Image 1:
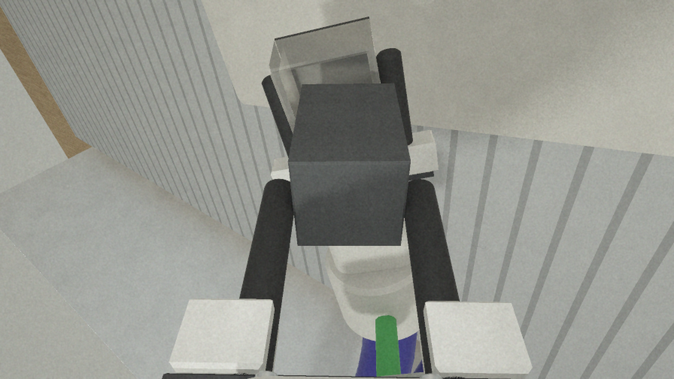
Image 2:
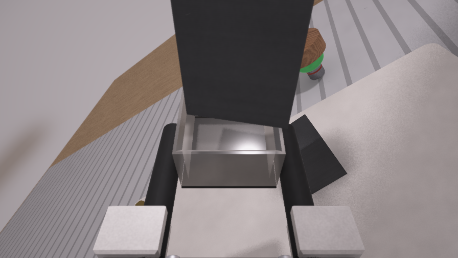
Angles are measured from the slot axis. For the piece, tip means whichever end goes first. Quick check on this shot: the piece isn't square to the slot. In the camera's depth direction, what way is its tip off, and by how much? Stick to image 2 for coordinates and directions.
Toward the camera, 6°
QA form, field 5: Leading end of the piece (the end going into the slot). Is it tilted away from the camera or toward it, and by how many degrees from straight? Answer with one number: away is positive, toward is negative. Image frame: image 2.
-6°
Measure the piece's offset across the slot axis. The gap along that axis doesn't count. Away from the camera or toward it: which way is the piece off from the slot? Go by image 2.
toward
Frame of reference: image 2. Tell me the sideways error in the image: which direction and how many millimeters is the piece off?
Right, 6.5 mm
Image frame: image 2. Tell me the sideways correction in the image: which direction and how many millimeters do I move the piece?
Left, 6.5 mm
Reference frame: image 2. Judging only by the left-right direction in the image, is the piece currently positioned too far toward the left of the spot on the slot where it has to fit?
No
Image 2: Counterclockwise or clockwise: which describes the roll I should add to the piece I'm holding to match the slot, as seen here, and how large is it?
Counterclockwise, 12°.
